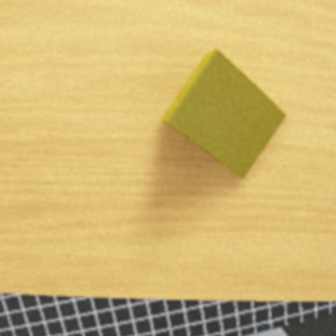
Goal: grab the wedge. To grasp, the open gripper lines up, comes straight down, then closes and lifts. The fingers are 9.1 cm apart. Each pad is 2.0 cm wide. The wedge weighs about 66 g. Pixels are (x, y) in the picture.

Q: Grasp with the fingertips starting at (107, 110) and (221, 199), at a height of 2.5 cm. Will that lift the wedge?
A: No
